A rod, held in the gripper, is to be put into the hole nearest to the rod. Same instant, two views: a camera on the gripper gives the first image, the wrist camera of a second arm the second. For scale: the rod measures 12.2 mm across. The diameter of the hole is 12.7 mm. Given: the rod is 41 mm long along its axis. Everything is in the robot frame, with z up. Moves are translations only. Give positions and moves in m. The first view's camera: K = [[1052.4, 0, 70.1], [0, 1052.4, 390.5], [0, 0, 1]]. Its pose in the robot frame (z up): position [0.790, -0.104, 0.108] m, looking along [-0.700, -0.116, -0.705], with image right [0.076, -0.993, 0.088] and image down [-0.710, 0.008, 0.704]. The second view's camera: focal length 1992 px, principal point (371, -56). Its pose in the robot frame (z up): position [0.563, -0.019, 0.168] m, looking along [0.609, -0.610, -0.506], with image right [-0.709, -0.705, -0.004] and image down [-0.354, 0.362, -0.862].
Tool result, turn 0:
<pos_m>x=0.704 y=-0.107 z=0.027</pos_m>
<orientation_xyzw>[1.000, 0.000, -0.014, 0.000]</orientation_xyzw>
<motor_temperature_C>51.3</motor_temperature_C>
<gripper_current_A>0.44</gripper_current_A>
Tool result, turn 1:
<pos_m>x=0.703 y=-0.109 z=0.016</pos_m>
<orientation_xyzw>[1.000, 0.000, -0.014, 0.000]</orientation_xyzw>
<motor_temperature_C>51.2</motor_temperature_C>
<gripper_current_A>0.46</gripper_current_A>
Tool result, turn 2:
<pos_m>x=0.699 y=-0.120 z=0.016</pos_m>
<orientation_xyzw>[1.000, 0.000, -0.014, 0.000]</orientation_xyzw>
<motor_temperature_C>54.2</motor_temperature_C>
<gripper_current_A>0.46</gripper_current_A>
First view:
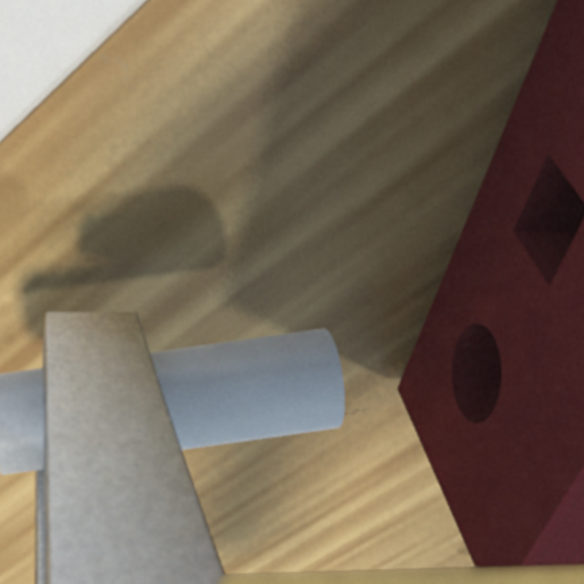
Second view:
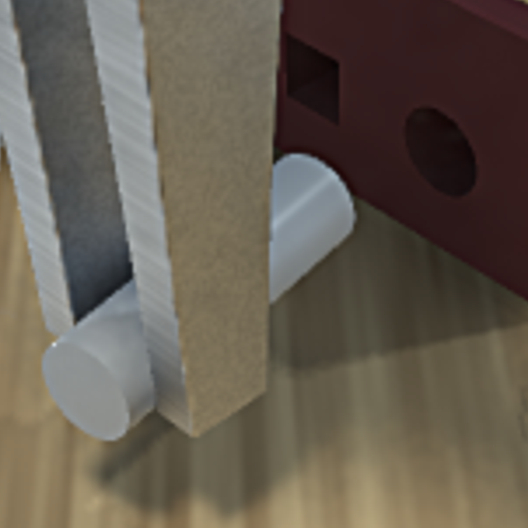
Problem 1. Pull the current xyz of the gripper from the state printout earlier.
x=0.699 y=-0.120 z=0.016
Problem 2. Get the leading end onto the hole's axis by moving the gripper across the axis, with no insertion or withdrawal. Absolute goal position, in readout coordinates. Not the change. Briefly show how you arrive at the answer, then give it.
Now at x=0.699 y=-0.120 z=0.016
Move by x=-0.002 y=0.000 z=-0.003
x: 0.699 - 0.002 = 0.697
y: -0.120 + 0.000 = -0.120
z: 0.016 - 0.003 = 0.013
Final answer: x=0.697 y=-0.120 z=0.013
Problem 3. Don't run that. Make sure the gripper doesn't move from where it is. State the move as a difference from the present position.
x=0.000 y=0.000 z=0.000
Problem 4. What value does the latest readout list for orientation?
[1.000, 0.000, -0.014, 0.000]
